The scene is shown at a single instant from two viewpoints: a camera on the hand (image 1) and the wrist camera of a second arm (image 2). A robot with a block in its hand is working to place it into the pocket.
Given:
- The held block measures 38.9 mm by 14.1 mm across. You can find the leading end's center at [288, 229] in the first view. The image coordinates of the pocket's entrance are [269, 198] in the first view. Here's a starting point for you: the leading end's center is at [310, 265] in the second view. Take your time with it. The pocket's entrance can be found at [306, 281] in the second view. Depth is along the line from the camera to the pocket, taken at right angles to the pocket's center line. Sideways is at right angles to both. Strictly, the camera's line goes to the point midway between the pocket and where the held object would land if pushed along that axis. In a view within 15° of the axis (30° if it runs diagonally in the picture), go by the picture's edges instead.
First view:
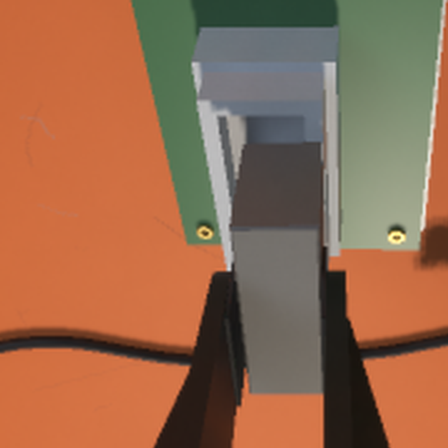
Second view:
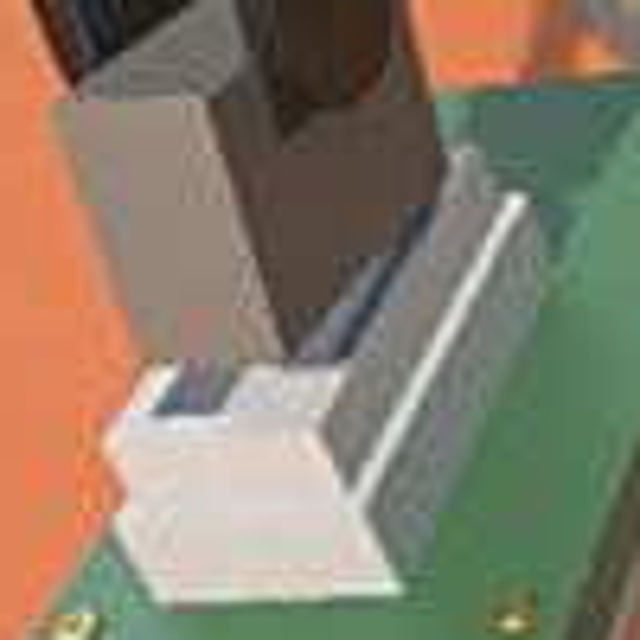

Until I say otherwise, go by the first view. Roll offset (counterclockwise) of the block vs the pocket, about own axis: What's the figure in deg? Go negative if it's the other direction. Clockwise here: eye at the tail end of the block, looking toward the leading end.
0
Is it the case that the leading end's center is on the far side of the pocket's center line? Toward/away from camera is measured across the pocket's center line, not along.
yes
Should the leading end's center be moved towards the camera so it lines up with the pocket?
yes
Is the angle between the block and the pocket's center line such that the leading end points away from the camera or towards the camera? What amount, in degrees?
10 deg away
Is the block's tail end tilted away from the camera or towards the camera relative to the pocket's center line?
towards
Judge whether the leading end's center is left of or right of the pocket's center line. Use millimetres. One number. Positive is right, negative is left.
4.5
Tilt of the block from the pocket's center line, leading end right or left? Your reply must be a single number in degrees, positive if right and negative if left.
-1
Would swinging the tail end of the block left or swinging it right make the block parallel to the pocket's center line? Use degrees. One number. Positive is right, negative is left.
-1
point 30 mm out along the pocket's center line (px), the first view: [250, 321]
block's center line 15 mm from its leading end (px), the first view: [284, 279]
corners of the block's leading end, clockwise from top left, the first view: [246, 144], [319, 143], [324, 302], [261, 302]
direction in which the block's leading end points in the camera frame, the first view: [0.06, -0.67, 0.74]
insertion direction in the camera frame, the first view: [0.10, -0.78, 0.62]
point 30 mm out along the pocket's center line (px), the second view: [181, 22]
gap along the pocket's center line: 4.5 mm
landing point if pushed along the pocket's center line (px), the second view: [327, 301]
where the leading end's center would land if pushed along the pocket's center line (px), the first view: [290, 213]
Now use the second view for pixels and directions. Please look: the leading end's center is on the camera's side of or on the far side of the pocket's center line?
camera's side
